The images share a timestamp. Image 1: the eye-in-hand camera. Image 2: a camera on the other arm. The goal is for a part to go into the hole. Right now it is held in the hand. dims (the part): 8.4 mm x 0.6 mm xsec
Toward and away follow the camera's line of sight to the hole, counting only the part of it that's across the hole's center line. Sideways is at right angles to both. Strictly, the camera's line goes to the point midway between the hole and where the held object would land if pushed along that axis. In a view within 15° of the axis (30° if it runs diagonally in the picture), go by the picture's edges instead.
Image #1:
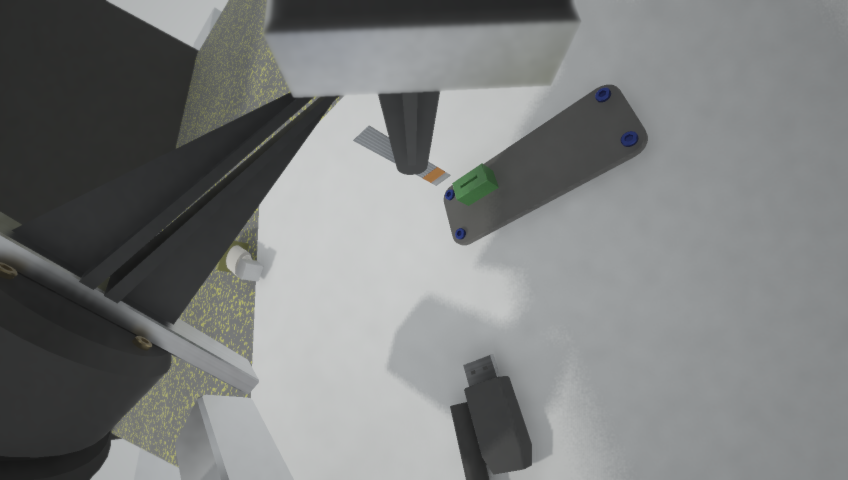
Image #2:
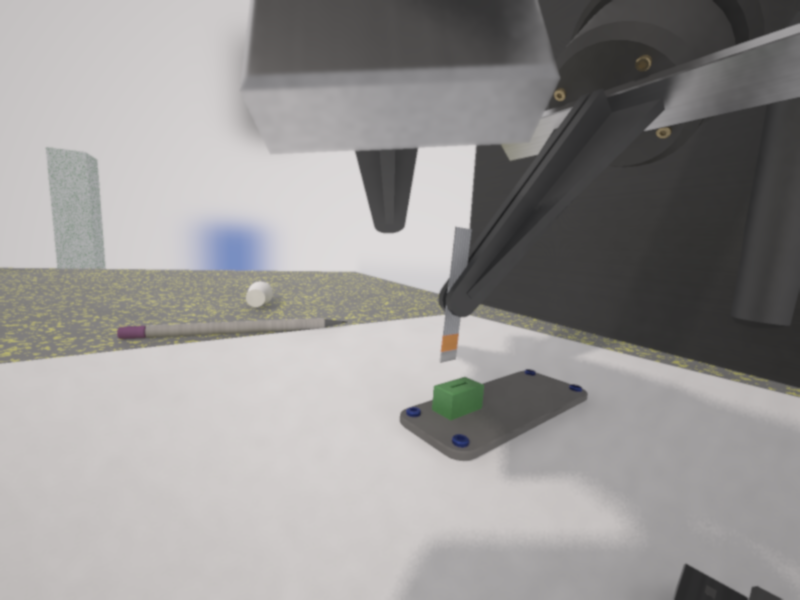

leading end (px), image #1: (443, 180)
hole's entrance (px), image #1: (468, 181)
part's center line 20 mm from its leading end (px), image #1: (413, 163)
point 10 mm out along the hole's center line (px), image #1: (455, 173)
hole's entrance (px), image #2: (459, 384)
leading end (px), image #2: (447, 361)
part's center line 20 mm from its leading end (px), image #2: (454, 306)
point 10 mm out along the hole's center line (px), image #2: (461, 359)
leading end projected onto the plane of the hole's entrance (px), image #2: (445, 387)
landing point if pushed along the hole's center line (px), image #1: (457, 187)

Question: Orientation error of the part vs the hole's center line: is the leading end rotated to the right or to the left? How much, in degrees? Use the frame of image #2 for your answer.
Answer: 2.4° left

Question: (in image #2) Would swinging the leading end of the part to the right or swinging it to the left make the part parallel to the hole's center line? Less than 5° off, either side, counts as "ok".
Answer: ok

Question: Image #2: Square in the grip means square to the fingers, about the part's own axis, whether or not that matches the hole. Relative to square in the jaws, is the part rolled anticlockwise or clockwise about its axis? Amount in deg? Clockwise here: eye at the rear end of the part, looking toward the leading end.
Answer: 12.8° anticlockwise

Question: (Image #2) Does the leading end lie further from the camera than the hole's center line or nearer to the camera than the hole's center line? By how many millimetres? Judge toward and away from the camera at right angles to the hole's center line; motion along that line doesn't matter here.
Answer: 5 mm nearer
